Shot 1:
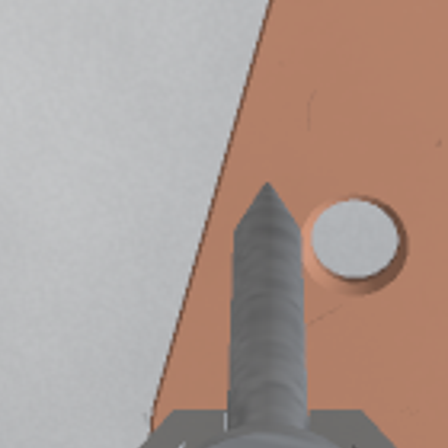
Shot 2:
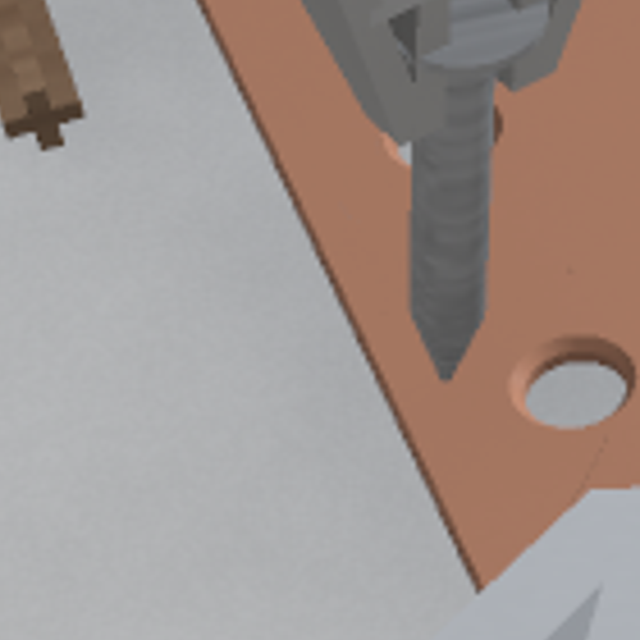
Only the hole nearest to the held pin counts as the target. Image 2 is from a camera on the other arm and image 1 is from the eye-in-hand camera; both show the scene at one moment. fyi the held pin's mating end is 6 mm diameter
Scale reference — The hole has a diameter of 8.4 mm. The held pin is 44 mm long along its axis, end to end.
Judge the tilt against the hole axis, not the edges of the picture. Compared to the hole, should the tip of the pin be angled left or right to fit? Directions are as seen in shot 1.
Right.
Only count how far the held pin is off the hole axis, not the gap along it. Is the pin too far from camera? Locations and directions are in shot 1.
No
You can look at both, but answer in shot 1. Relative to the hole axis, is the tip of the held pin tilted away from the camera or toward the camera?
toward
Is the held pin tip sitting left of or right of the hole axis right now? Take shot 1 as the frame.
left
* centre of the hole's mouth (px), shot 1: x=353, y=246
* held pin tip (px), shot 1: x=267, y=187
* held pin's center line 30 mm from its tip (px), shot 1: x=267, y=385
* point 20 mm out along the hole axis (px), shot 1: x=343, y=338
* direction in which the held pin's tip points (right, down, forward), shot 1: [0.00, -0.66, 0.75]
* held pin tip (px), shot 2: x=445, y=378
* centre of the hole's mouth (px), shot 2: x=573, y=381
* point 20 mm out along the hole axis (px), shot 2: x=538, y=206
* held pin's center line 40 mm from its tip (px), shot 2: x=454, y=34
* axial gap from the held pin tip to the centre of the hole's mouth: 1.5 mm
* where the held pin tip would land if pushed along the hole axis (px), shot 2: x=448, y=390
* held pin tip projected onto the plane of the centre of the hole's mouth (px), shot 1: x=269, y=181
